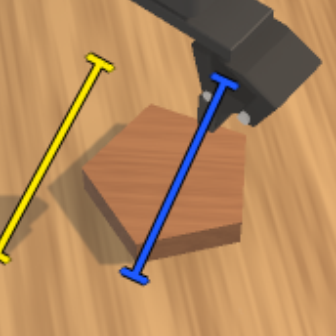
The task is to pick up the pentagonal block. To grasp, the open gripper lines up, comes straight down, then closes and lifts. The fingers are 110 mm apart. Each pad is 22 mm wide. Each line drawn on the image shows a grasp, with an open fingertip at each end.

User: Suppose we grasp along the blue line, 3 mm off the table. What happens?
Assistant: It's held firmly, and lifts cleanly.
